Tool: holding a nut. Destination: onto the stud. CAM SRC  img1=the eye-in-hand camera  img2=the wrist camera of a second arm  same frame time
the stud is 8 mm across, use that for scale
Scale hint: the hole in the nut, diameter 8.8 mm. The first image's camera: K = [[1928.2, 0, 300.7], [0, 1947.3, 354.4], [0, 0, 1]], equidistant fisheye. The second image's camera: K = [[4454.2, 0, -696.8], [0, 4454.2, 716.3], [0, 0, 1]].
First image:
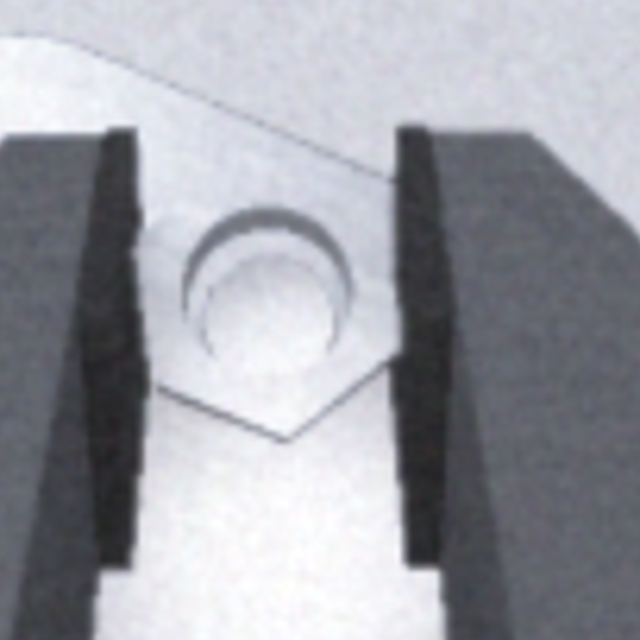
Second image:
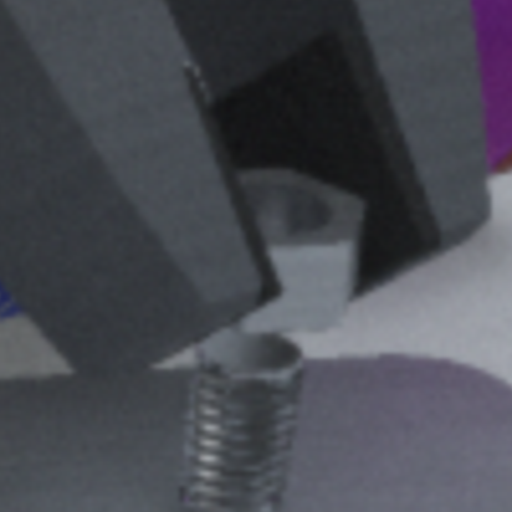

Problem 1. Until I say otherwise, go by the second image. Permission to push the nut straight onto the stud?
Yes. It's lined up and straight, so slide it straight on.
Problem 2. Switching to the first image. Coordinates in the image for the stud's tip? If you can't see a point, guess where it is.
(268, 321)
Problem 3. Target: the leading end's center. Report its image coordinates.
(268, 310)
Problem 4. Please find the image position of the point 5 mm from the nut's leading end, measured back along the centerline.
(267, 296)
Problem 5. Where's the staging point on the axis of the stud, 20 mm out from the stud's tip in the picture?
(265, 264)
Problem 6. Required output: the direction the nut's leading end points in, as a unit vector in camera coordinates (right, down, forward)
[-0.01, 0.12, 0.99]
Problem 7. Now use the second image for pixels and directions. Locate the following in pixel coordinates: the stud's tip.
(251, 350)
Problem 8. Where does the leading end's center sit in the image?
(258, 294)
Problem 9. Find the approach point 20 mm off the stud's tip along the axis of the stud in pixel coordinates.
(284, 95)
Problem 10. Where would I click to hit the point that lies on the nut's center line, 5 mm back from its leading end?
(266, 231)
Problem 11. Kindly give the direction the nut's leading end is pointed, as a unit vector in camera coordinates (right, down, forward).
[-0.01, 0.85, 0.52]
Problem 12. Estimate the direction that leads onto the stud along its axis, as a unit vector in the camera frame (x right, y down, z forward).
[-0.01, 0.86, 0.52]
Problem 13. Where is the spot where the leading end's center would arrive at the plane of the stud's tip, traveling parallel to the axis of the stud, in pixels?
(250, 349)
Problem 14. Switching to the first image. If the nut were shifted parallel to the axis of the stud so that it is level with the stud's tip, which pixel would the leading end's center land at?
(268, 321)
